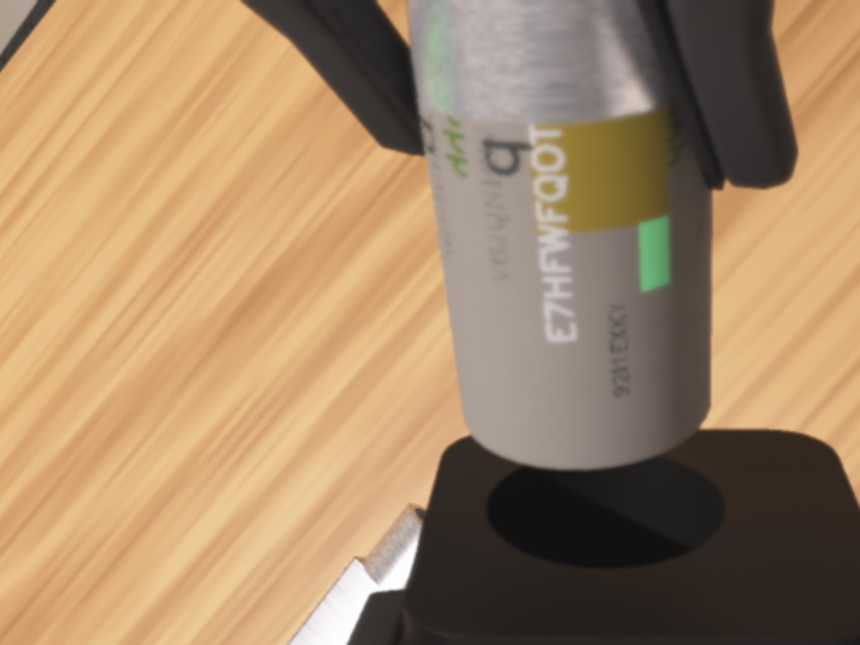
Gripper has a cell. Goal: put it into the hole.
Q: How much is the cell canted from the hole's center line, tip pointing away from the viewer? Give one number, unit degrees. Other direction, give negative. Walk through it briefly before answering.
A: If it were straight, the cell would be seen about 66° from end-on
It's seen about 60° from end-on
Its tail end leans 66 - 60 = 6° toward the viewer, so its tip points away from the viewer
Final answer: +6

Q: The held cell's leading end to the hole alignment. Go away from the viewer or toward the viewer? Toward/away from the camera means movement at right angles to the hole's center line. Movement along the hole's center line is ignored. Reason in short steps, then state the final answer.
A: Tip at (587, 404), hole at (605, 503)
Gap along the axis ≈ 14.0 mm
Pushed straight in, it lands at (587, 519)
Its miss has a component of 16.2 px toward the viewer
Scale that way ≈ 4.41 px/mm
Offset = 16.2 / 4.41 = 3.7 mm
Final answer: away

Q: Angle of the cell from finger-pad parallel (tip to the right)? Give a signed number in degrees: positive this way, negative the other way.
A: +1
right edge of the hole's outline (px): (725, 503)
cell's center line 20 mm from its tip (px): (574, 220)
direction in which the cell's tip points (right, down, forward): [0.05, 0.81, 0.58]
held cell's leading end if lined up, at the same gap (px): (606, 390)
